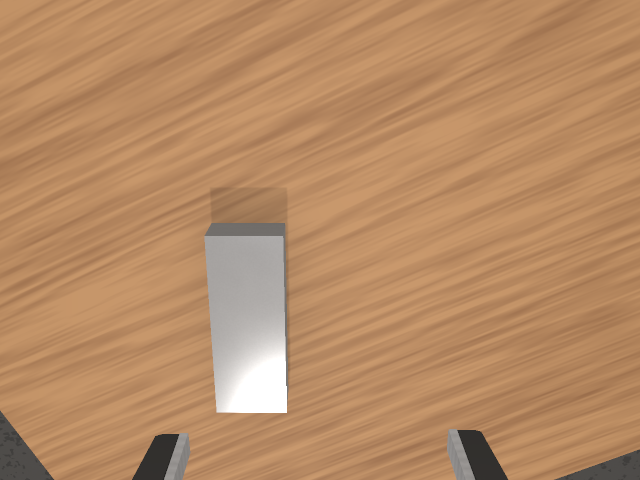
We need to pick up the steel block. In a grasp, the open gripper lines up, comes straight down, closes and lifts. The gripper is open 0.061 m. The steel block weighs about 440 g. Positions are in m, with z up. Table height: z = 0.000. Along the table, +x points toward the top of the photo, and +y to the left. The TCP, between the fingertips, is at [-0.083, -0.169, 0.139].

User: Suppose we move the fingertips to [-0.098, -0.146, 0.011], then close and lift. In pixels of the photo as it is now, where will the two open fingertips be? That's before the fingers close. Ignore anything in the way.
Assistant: [200, 281] and [333, 279]

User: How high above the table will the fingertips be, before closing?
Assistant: 0.011 m

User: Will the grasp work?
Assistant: Yes.

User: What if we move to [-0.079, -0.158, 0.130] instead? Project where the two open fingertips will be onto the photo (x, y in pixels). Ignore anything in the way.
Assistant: [148, 403] and [394, 400]
